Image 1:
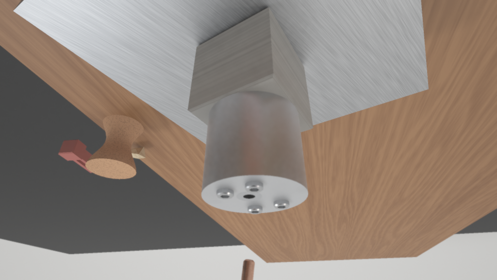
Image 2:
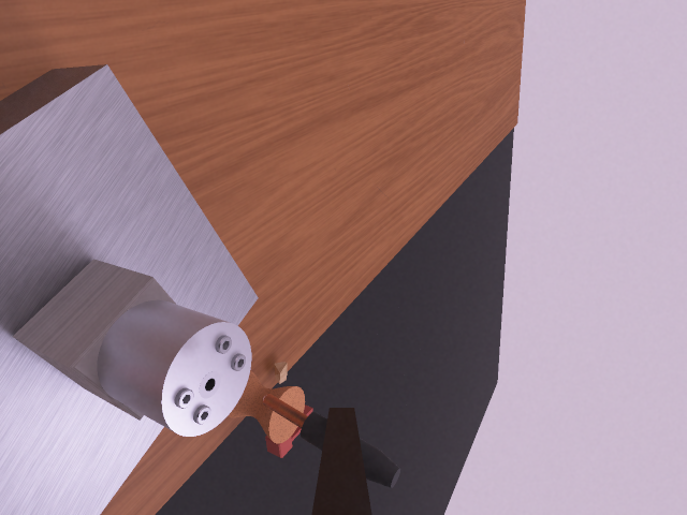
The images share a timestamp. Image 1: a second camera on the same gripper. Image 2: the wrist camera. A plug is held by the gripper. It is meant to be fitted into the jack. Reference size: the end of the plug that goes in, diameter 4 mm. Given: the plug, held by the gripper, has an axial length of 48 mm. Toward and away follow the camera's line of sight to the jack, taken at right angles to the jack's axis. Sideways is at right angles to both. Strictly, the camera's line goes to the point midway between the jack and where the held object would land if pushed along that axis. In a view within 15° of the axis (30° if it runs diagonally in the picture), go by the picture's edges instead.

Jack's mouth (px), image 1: (249, 196)
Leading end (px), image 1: (249, 260)
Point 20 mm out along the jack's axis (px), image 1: (249, 254)
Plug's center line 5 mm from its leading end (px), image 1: (247, 276)
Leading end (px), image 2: (265, 398)
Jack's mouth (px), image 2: (210, 384)
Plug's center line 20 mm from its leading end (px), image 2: (314, 428)
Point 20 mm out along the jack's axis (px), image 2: (253, 404)
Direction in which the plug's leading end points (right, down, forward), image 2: [-0.82, -0.29, 0.49]
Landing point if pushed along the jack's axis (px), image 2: (219, 378)
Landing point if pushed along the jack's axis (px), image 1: (249, 200)

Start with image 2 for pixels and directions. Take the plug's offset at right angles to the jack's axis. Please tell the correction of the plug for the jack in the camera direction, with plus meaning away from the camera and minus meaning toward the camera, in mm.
-3 mm

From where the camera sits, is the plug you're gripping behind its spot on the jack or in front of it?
Behind

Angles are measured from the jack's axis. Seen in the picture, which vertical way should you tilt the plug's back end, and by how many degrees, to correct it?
Up, 7°

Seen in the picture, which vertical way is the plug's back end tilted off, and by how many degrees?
Down, 7°

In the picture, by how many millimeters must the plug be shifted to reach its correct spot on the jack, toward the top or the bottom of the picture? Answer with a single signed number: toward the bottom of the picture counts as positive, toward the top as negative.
+3 mm

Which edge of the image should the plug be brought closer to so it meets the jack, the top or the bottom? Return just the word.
bottom
